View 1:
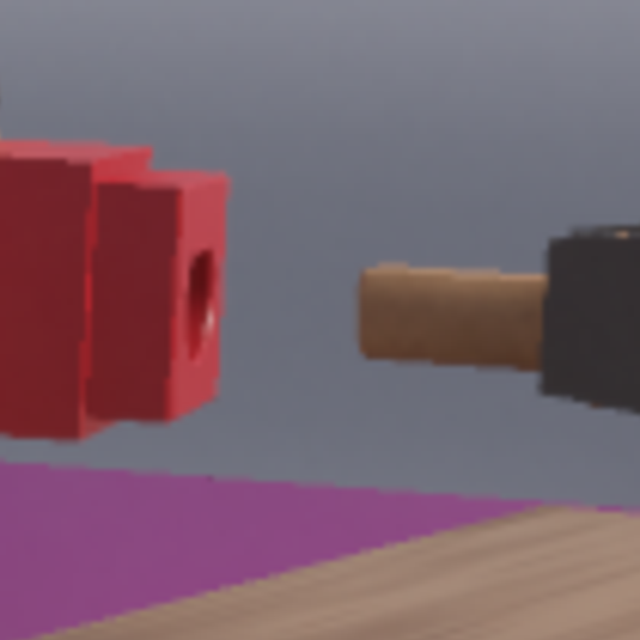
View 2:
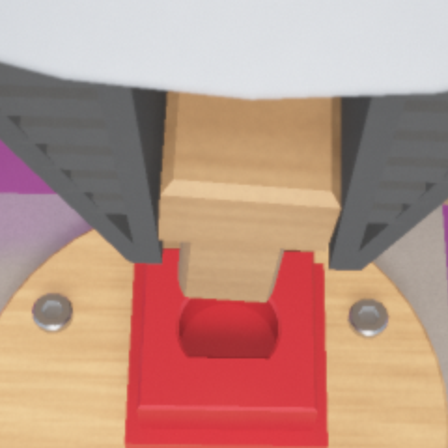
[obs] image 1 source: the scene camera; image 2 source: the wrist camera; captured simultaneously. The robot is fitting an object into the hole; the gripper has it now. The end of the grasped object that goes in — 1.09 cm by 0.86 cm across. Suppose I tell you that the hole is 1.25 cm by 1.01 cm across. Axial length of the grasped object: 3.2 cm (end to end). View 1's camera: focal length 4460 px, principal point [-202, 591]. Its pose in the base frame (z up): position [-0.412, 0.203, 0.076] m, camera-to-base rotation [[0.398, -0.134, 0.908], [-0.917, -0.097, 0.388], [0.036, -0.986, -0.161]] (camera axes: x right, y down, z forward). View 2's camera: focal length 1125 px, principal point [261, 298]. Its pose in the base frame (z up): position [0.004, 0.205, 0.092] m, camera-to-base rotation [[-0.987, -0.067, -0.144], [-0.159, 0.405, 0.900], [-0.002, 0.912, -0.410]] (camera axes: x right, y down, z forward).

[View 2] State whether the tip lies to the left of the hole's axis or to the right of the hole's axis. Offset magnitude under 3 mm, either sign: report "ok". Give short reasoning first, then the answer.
Tip at [226, 275], hole at [228, 326]
Gap along the axis ≈ 15.7 mm
Pushed straight in, it lands at [225, 330]
Its miss has a component of 3.4 px to the left
Scale that way ≈ 8.03 px/mm
Offset = 3.4 / 8.03 = 0.4 mm
Answer: ok
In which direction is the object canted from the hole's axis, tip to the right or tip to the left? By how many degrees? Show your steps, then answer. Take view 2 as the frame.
Tip at [226, 275]
30 mm back along its center line: [252, 129]
If it were straight, that would be at [230, 128]
The difference has a component of 22.9 px to the right
At about 11.43 px/mm, that's 22.9 / 11.43 = 2.0 mm
Its rear end leans asin(2.0 / 30) = 4° that way, so its tip points to the left
Answer: left, 4°
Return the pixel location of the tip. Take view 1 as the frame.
[368, 300]
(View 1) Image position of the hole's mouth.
[200, 296]
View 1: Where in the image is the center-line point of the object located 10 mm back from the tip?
[474, 307]
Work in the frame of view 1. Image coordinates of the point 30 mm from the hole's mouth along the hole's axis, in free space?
[521, 316]
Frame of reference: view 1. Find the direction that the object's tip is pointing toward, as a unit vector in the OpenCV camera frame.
[-0.94, -0.09, 0.34]
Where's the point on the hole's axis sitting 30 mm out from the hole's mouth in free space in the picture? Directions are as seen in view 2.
[232, 210]
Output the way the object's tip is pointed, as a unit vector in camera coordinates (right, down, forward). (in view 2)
[-0.10, 0.41, 0.91]
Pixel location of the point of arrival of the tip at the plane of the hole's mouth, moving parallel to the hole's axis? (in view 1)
[201, 290]
